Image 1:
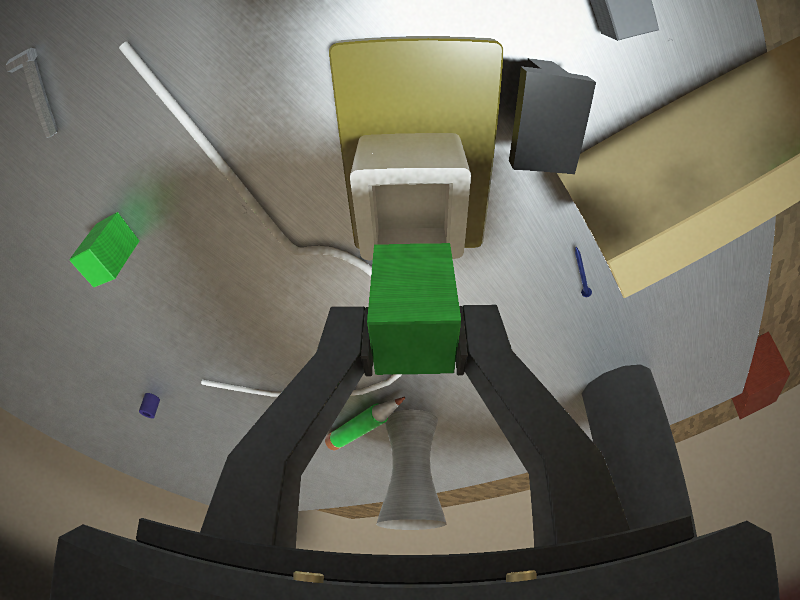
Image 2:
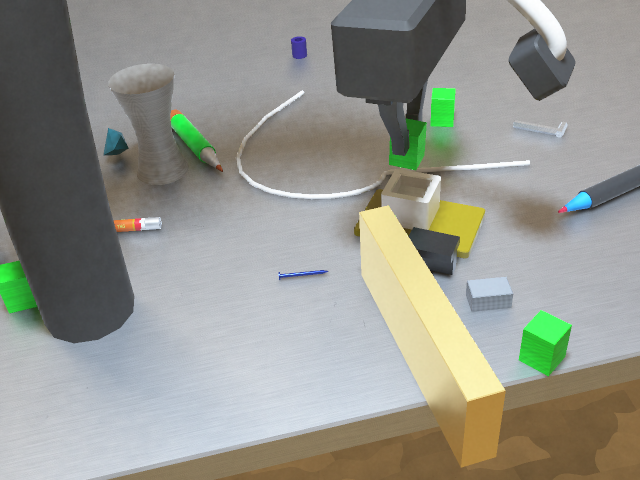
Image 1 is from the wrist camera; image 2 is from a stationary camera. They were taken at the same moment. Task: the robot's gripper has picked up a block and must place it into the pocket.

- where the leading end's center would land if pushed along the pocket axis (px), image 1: x=411, y=227
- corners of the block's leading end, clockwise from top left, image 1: x=375, y=244, x=448, y=243, x=445, y=294, x=380, y=296
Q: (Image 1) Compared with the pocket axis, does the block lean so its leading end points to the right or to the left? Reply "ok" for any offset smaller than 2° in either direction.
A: ok
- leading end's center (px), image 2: x=406, y=160
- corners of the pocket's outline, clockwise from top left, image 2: x=401, y=174, x=431, y=179, x=422, y=197, x=391, y=191
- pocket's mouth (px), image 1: x=411, y=217
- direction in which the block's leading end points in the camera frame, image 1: [0.00, -0.74, 0.68]
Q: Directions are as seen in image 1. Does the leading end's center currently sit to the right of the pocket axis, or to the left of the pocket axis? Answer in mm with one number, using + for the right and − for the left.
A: 0.0
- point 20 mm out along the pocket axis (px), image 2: x=411, y=165
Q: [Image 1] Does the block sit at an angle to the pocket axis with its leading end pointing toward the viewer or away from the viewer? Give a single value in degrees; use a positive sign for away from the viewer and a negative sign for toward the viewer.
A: 2
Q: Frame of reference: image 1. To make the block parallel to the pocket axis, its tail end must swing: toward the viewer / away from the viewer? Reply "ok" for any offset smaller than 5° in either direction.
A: ok
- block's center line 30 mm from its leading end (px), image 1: x=414, y=345
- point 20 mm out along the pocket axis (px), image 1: x=412, y=253
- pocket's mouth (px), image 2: x=411, y=185
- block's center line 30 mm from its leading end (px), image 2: x=408, y=128
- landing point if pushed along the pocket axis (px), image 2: x=406, y=184
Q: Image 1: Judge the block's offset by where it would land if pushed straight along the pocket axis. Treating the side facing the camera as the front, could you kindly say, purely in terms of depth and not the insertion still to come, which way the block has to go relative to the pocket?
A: Toward the front
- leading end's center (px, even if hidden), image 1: x=412, y=271
